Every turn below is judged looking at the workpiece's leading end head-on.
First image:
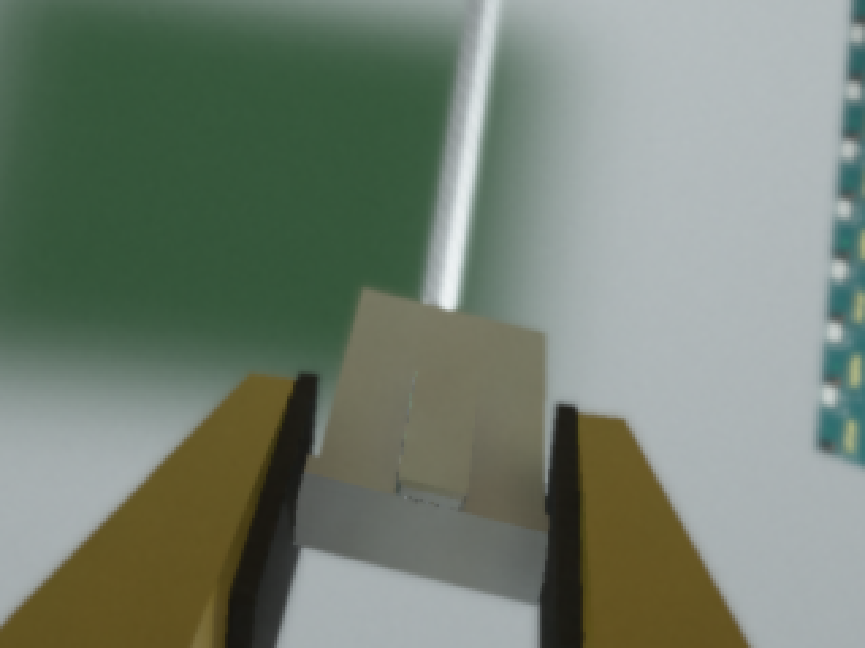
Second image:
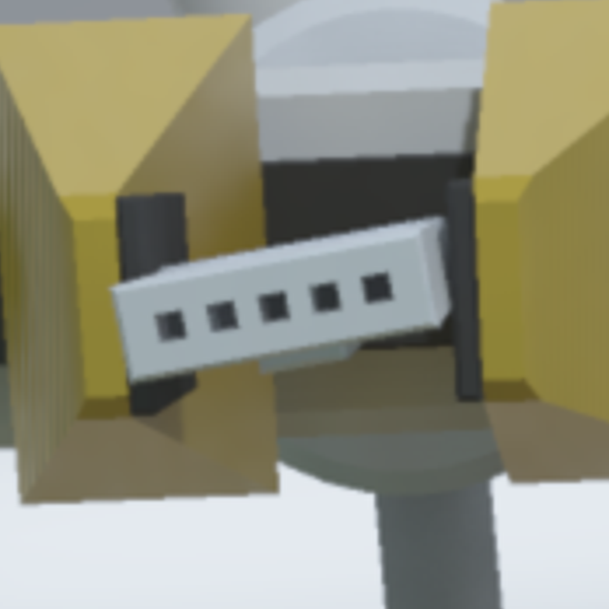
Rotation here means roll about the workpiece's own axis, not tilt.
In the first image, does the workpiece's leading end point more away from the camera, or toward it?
Away
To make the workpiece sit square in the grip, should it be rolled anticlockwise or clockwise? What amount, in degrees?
Clockwise, 8 degrees
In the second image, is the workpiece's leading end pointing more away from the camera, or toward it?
Toward
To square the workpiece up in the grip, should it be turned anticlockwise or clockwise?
Clockwise
